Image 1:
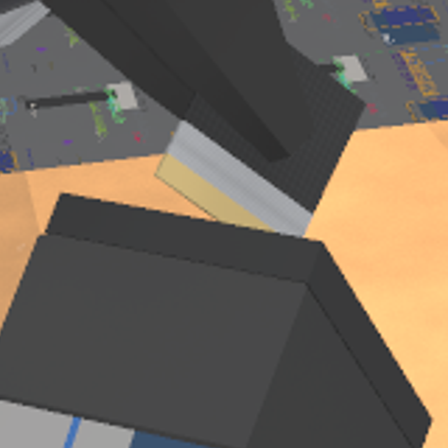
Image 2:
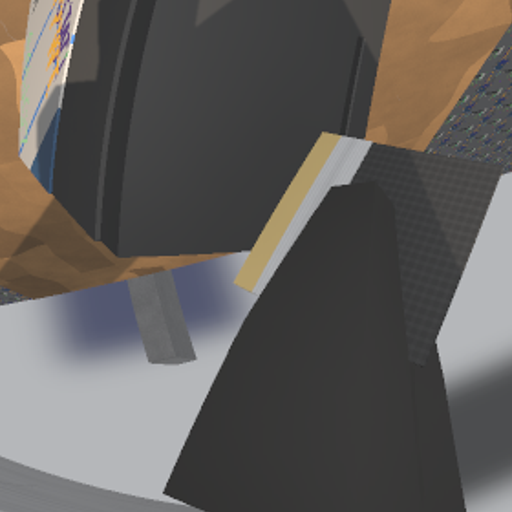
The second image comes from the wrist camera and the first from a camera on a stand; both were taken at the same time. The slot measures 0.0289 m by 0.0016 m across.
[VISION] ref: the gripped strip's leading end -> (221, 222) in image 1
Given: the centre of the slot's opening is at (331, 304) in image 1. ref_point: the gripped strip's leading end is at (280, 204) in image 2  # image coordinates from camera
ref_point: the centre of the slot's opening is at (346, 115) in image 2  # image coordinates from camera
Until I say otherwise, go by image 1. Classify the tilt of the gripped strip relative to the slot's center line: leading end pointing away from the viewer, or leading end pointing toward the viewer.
away
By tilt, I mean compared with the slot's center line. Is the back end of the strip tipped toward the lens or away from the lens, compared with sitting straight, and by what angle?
Toward the lens, 2.3°
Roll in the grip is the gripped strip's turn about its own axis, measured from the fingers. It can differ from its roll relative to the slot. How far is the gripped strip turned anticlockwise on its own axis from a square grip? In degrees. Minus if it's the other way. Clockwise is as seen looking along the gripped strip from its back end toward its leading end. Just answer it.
+0.1
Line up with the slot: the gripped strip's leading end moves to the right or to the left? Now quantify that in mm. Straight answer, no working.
21.1 mm right
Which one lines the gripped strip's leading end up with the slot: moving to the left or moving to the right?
right
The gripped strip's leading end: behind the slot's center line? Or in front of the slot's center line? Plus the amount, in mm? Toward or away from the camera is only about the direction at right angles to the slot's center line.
6.8 mm in front
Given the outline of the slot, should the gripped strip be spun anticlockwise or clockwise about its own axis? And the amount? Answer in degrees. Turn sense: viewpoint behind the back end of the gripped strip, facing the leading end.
33.8° anticlockwise
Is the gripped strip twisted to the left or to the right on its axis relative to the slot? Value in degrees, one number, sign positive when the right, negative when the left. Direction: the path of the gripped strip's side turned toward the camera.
-33.8
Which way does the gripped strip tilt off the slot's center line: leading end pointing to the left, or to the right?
left
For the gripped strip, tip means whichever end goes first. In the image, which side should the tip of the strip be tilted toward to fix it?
Right
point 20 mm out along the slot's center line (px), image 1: (372, 194)
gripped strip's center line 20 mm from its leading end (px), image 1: (274, 114)
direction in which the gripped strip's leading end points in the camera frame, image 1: [-0.42, 0.89, -0.14]
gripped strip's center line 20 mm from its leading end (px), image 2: (389, 239)
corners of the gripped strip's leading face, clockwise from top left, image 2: (322, 133), (324, 136), (237, 284), (233, 281)
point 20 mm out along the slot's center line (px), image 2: (440, 130)
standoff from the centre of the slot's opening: 3.6 mm
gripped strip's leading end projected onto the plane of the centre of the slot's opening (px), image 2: (266, 199)
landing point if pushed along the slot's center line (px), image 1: (214, 242)
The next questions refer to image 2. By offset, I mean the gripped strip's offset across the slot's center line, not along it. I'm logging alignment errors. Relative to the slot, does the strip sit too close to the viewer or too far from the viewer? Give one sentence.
It sits too close to the viewer.
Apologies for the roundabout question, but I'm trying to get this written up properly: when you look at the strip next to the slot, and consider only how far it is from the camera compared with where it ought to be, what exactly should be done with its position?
Move it farther from the camera
